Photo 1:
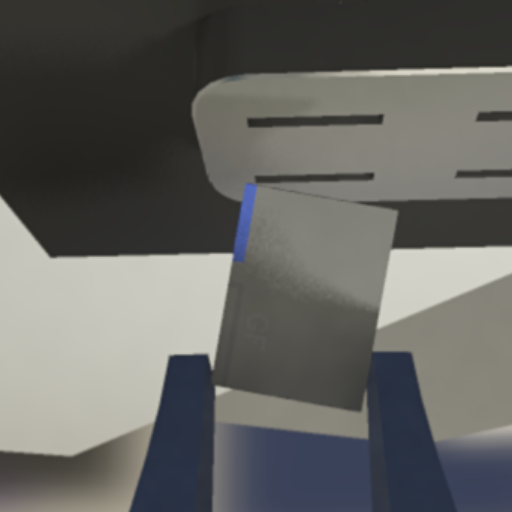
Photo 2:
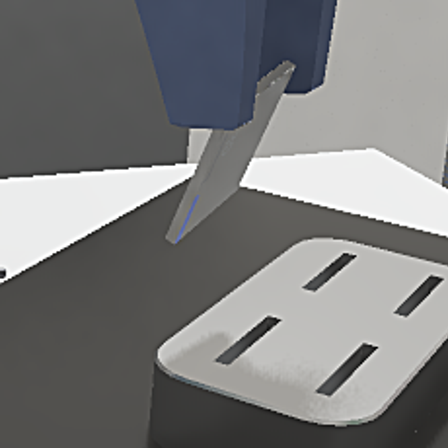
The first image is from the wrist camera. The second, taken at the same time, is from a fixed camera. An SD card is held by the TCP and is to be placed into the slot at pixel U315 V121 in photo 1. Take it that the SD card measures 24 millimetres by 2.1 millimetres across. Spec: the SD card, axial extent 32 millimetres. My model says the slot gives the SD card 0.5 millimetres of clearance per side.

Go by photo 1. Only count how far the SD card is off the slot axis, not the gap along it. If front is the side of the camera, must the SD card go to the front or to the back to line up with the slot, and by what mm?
To the back, 12.4 mm.
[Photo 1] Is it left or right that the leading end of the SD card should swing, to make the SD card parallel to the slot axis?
Left
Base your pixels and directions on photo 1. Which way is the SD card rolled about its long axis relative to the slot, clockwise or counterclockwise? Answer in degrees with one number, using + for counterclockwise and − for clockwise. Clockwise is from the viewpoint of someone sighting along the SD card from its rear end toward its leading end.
-1
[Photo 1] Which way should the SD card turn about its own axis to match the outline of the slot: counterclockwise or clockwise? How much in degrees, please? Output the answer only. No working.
1° counterclockwise
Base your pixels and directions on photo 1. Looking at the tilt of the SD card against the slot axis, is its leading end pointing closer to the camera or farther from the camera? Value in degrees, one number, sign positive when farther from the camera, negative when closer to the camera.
-22
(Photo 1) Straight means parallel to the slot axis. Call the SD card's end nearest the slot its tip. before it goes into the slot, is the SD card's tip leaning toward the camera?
yes
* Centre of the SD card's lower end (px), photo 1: (321, 196)
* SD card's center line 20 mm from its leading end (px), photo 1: (299, 323)
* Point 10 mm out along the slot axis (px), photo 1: (316, 168)
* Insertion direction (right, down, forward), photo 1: [-0.02, -0.93, 0.35]
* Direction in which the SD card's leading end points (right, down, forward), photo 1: [0.18, -0.98, -0.03]
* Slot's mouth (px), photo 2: (249, 339)
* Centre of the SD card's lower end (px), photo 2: (202, 213)
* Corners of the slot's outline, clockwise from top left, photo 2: (213, 360), (268, 315), (282, 319), (228, 365)
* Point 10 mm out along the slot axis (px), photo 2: (254, 291)
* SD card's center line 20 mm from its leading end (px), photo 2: (237, 136)
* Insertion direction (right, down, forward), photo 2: [-0.08, 0.95, 0.31]
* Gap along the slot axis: 22.6 mm
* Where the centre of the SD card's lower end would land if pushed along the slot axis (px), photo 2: (192, 321)
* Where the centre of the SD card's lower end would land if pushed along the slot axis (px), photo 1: (317, 77)
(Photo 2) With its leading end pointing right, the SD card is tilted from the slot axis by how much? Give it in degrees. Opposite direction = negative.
-15
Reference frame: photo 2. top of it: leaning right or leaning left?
right
